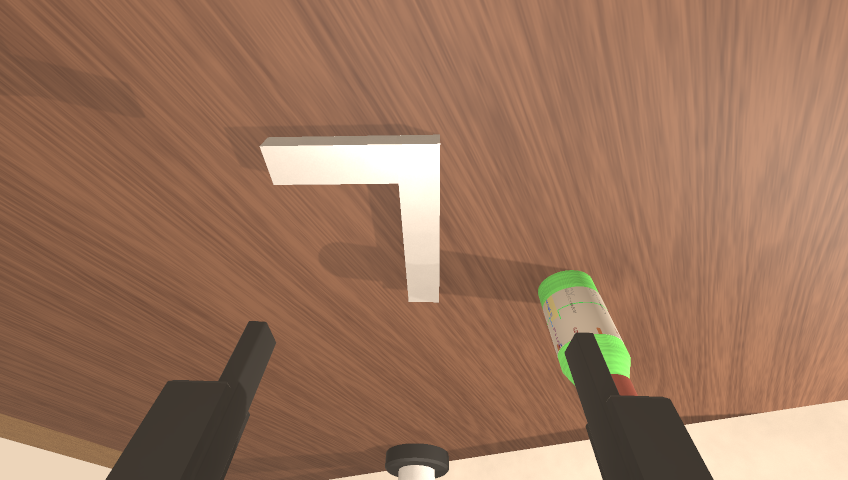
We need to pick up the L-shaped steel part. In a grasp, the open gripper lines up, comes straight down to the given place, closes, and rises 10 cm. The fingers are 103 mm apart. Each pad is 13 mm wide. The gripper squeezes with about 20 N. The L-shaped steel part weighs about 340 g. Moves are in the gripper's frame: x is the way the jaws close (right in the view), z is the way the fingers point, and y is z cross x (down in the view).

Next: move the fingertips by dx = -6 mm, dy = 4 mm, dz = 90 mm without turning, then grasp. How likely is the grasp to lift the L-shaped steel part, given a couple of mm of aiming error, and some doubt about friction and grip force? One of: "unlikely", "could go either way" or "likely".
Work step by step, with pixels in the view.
Open fingertips: [322, 199] and [505, 205]
Their height above the table: 7 mm
Way in: clear.
The fingers overlap it by 4 mm from their tips.
Width at the pads: 21 mm
Once gripped, the pads press on it head-on.
Weight: about 340 g
Center of mass: [393, 209], 16 mm horizontally from the middle of where it's gripped
The pads can hold that.
Answer: likely
